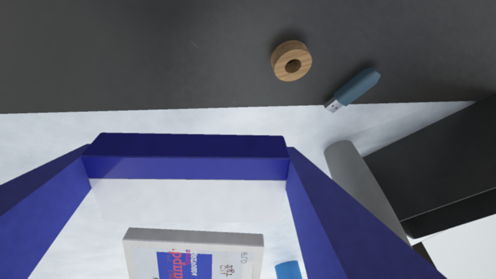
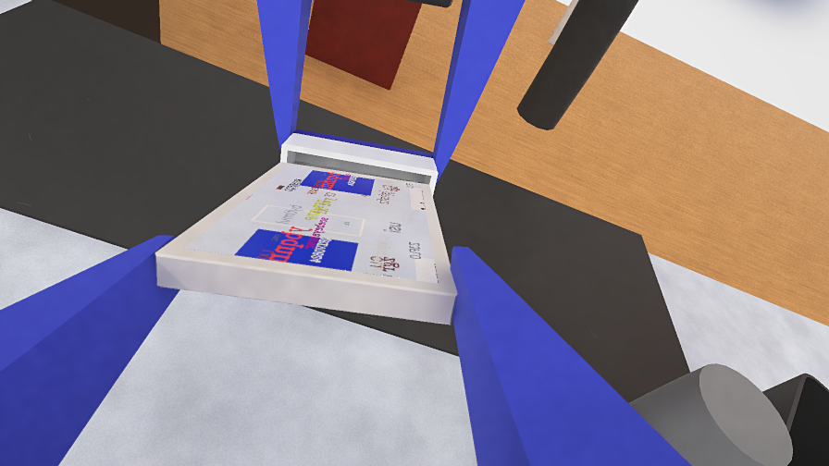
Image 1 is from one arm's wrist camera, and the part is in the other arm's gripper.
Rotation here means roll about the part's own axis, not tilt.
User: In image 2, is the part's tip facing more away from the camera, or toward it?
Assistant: away
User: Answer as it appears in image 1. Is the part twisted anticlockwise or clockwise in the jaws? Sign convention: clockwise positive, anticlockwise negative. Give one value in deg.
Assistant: -6
